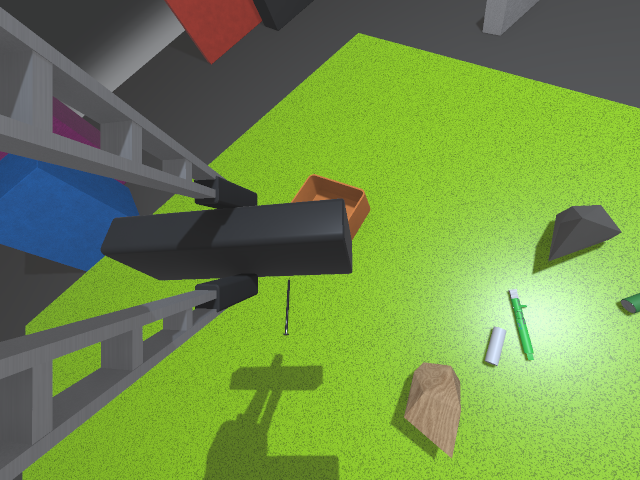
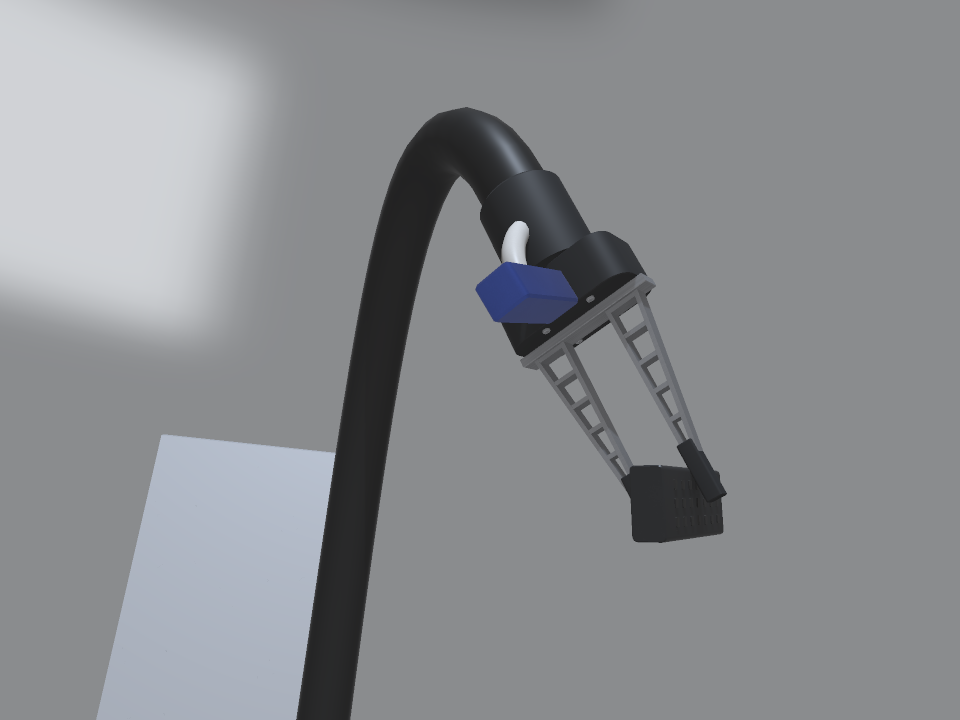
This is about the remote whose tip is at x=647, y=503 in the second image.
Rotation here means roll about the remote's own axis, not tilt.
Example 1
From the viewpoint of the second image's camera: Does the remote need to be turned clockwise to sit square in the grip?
no
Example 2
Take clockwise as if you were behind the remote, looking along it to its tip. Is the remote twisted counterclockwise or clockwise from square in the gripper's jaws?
counterclockwise
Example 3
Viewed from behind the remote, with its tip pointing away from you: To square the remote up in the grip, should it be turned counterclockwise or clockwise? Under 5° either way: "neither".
clockwise
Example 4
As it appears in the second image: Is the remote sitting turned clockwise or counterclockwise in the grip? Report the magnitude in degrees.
clockwise, 26°
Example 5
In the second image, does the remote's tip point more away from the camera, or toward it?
toward
